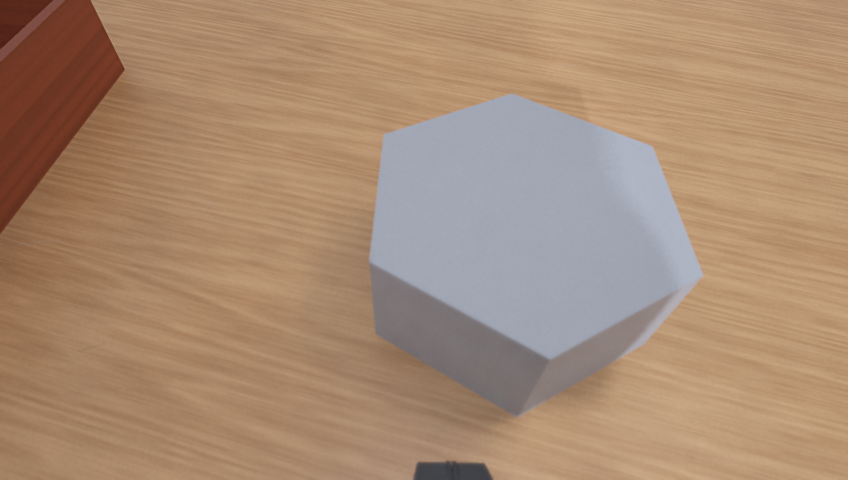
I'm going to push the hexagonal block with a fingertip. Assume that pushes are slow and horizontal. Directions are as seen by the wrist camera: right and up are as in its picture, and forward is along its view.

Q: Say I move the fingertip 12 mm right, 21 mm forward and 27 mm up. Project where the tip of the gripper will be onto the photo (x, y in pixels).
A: (490, 330)

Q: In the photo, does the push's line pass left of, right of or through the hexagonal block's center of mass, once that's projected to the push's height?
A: Through it

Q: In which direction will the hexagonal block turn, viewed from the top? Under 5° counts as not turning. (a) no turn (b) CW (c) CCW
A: a

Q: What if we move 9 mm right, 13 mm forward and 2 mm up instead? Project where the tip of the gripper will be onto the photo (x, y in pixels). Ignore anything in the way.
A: (485, 438)

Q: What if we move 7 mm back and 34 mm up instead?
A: (452, 320)
